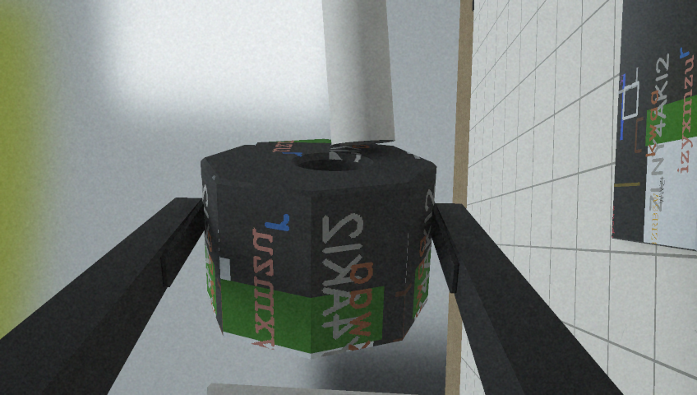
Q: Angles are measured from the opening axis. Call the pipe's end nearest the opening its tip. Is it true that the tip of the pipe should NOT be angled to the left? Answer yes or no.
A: no

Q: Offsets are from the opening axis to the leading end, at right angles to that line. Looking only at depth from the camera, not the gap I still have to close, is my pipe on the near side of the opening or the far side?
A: It's on the far side.

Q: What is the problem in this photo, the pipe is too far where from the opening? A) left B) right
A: B

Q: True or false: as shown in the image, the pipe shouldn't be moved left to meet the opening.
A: False

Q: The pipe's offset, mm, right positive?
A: 7 mm

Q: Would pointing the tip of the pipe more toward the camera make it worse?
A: Yes
